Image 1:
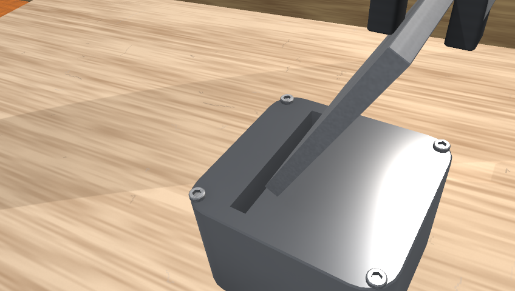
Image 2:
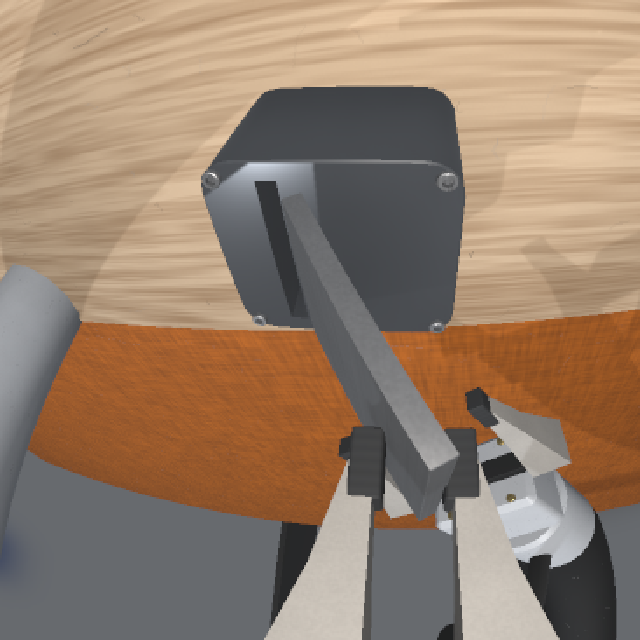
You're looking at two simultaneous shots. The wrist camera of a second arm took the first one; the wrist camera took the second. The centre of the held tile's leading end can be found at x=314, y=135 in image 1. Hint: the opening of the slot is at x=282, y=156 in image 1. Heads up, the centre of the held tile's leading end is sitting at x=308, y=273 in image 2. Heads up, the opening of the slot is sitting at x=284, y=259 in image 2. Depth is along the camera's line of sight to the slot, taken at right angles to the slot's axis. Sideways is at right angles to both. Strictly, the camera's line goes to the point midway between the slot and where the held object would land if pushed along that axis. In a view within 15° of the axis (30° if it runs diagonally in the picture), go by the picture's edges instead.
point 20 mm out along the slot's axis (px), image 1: x=279, y=116
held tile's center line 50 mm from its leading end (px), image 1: x=391, y=50
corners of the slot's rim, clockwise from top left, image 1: x=311, y=110, x=325, y=114, x=245, y=213, x=229, y=206
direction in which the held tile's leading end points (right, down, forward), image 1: [-0.31, 0.44, 0.84]
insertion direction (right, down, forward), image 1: [0.09, 0.74, 0.67]
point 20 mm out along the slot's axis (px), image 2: x=269, y=306
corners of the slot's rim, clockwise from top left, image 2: x=254, y=181, x=276, y=181, x=309, y=318, x=291, y=317
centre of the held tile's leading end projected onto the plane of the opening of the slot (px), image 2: x=314, y=248
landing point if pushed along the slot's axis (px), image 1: x=314, y=156
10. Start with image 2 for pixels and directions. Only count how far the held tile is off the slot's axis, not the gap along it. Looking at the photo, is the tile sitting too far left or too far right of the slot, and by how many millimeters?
Too far right, 8.5 mm
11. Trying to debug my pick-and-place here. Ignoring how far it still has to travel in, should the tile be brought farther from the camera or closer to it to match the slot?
Farther
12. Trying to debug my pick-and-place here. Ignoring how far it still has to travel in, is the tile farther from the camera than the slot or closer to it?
Closer
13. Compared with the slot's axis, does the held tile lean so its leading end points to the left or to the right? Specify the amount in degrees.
left, 29°
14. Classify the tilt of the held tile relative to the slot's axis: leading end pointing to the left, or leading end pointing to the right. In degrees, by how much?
left, 29°
